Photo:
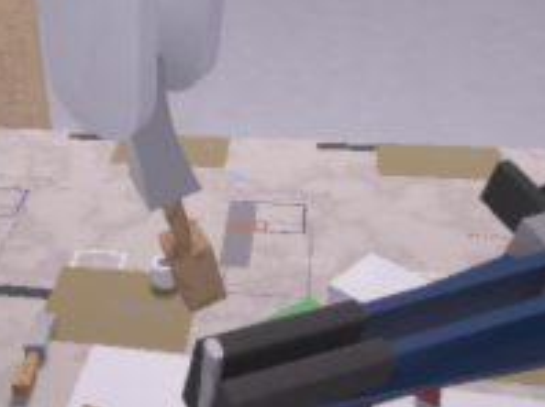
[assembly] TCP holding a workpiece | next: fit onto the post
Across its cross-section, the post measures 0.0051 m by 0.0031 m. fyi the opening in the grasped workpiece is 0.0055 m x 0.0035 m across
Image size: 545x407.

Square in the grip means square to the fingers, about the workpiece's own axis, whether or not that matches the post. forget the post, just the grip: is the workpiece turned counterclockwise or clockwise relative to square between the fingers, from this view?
clockwise

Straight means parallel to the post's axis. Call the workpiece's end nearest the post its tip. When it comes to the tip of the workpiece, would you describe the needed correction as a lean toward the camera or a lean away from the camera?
Away

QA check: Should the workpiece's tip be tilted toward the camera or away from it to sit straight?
The tip should be tilted 4° away from the camera.

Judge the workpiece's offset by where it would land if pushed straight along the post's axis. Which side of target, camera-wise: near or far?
Far.

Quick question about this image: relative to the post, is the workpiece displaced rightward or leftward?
It's displaced leftward.

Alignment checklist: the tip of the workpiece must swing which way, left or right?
left

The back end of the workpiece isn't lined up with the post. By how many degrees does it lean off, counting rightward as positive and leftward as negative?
-17°
